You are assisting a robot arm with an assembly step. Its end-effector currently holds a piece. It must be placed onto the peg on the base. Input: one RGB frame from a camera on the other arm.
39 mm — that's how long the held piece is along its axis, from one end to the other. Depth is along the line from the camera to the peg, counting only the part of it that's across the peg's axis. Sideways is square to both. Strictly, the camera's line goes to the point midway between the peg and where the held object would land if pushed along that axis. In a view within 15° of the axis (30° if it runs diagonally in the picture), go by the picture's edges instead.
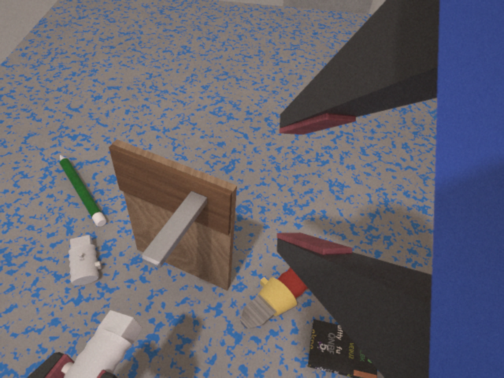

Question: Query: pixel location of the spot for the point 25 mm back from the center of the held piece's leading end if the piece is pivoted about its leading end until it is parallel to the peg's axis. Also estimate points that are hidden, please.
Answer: (90, 369)
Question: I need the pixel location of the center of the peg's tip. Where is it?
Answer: (149, 263)
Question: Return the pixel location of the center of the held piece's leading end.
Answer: (126, 318)
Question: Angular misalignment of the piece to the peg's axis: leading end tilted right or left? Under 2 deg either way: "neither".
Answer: neither
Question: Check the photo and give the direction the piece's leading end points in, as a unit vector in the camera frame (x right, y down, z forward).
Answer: [0.41, -0.68, 0.61]
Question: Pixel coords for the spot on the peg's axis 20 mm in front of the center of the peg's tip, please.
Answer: (125, 295)
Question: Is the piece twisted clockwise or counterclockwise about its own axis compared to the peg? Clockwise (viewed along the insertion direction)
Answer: counterclockwise
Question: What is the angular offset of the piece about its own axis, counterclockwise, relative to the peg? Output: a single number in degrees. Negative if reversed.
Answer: 22
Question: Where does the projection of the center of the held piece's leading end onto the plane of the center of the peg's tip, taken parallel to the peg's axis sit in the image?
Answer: (162, 269)
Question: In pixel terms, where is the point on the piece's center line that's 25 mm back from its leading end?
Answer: (91, 370)
